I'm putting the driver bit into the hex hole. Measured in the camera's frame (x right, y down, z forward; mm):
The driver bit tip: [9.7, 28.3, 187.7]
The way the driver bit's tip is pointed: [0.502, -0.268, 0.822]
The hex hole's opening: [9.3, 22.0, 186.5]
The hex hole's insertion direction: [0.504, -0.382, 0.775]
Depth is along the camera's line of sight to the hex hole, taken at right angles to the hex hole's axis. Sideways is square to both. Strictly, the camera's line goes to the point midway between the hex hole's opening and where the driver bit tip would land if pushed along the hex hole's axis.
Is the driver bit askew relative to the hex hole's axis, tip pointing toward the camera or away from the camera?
Away
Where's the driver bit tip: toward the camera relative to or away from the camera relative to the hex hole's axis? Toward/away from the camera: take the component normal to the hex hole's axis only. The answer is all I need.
Away
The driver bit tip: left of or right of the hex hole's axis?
Right
